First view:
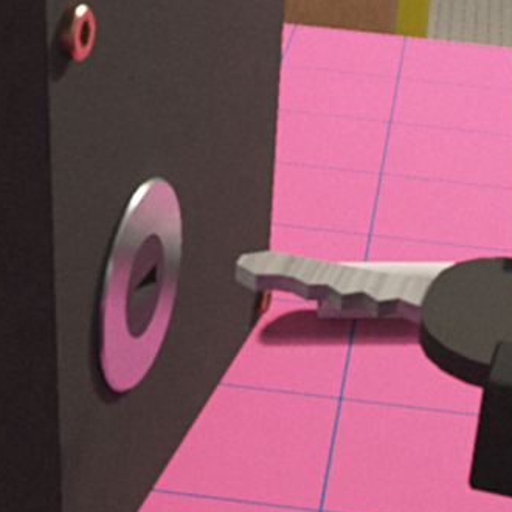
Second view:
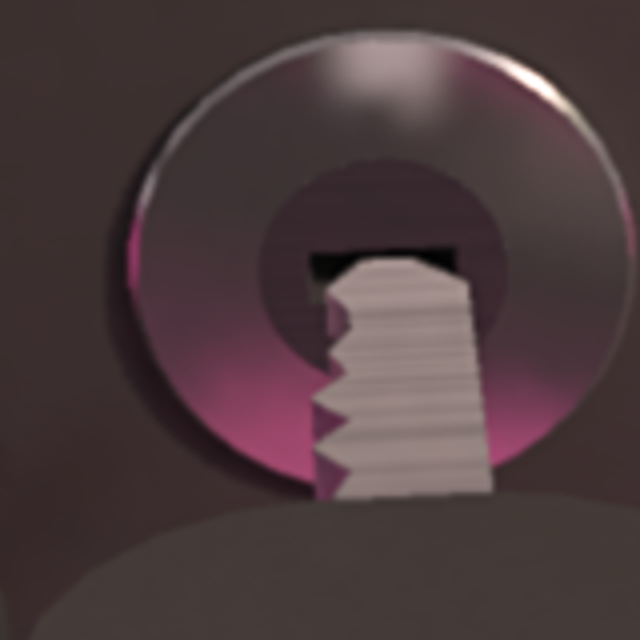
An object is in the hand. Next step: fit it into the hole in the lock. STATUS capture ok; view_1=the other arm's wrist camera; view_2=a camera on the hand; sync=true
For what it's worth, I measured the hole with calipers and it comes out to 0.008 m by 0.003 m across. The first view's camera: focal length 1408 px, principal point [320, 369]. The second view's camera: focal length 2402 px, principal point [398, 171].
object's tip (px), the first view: [239, 267]
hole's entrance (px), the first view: [145, 286]
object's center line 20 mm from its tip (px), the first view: [398, 298]
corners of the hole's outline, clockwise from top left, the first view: [156, 261], [156, 282], [133, 311], [133, 290]
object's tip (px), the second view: [387, 282]
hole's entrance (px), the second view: [383, 274]
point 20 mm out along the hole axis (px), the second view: [392, 455]
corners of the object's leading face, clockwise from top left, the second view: [363, 261], [409, 259], [411, 303], [365, 305]
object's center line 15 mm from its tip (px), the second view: [395, 431]
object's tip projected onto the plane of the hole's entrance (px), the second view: [382, 187]
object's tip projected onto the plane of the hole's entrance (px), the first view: [145, 249]
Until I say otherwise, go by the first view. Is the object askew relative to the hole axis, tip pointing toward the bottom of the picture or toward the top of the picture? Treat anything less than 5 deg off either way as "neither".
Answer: neither
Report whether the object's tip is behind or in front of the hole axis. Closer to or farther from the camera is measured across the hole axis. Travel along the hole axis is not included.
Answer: in front
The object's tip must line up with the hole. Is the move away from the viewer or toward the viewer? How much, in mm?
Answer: 2.3 mm away
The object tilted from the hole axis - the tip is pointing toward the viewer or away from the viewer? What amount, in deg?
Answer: 0 deg
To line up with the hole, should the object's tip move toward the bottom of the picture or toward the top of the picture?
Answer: down
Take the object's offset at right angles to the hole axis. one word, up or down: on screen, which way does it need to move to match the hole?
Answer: down
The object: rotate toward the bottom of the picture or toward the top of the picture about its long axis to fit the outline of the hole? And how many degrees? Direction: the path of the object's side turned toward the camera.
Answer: 0 deg
